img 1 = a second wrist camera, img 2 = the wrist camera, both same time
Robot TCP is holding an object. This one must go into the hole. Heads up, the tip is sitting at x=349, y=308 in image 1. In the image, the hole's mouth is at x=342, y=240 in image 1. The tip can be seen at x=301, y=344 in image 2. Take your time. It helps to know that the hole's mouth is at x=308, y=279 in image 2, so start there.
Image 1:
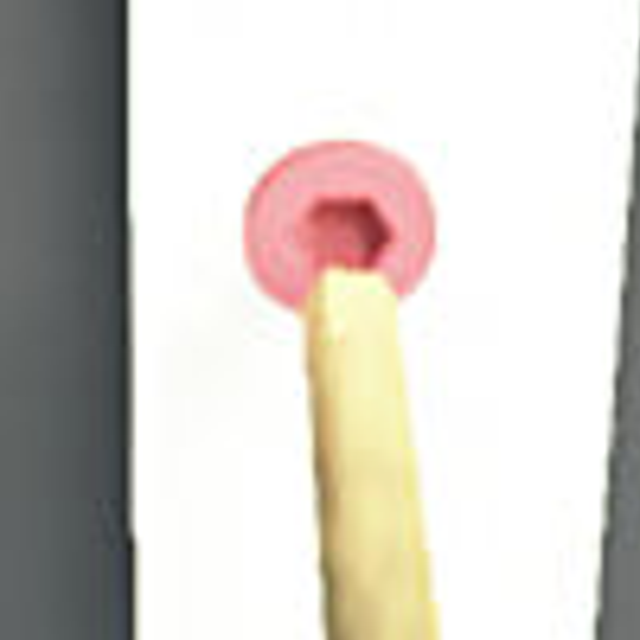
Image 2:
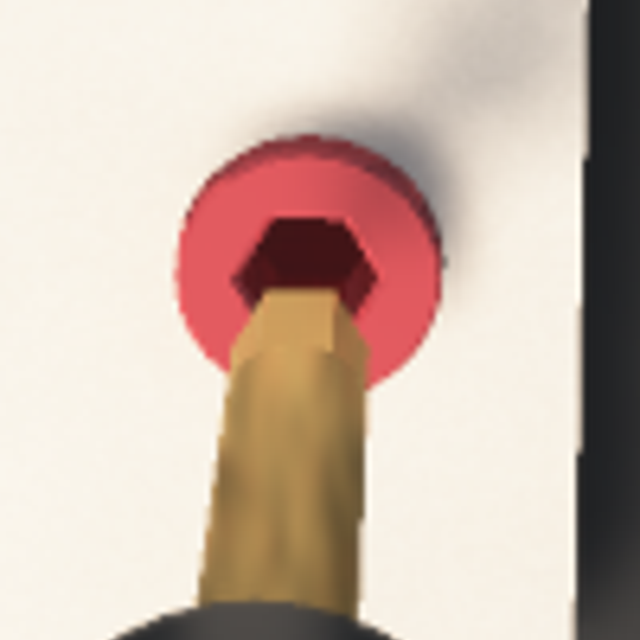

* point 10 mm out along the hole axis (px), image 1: x=348, y=303
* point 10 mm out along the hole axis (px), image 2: x=302, y=339
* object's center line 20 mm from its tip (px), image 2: x=288, y=483
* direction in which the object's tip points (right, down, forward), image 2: [0.01, -0.23, 0.97]
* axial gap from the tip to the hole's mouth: 10.9 mm
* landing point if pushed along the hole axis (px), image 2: x=307, y=279
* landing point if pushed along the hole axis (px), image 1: x=342, y=240
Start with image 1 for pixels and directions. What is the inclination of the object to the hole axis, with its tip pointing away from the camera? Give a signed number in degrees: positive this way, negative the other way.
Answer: 0
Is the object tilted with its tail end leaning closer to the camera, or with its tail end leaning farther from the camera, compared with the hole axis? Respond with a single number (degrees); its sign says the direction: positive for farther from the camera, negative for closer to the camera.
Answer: 0
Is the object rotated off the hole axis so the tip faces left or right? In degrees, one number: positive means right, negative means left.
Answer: 0
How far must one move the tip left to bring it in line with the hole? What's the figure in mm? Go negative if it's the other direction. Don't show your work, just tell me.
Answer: 0.0
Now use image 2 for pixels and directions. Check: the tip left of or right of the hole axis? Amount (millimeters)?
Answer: 0.0 mm
